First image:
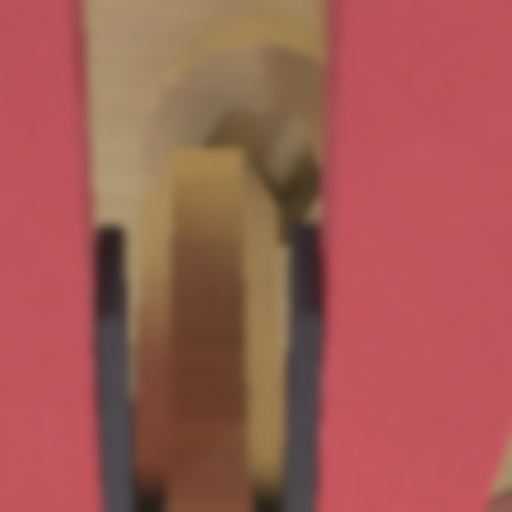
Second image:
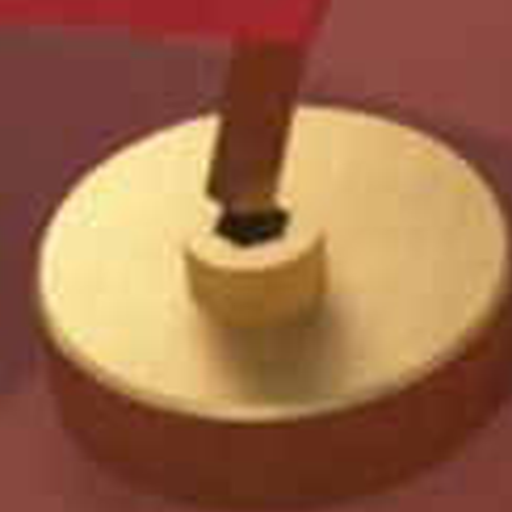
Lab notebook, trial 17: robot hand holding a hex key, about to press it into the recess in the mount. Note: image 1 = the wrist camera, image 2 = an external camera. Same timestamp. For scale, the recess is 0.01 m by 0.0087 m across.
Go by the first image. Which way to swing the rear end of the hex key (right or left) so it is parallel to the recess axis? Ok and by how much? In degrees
left, 7 deg
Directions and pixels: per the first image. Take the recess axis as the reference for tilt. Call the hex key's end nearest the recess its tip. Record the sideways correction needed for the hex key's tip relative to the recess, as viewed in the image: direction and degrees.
Right, 7°
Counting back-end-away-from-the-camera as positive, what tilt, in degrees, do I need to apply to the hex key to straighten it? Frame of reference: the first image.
-12 degrees
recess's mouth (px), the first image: (257, 178)
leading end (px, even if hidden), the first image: (207, 204)
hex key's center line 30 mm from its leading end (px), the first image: (209, 471)
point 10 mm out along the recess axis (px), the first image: (248, 222)
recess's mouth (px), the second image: (251, 223)
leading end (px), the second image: (240, 194)
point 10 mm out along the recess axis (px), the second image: (245, 158)
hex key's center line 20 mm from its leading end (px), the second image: (269, 59)
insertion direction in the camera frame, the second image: [-0.04, 0.77, 0.64]
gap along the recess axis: 6.9 mm
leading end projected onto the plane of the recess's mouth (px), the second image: (245, 239)
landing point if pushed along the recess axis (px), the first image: (215, 175)
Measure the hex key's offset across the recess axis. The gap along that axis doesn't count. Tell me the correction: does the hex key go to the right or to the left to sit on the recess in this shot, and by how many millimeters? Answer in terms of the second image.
To the right, 1.0 millimeters
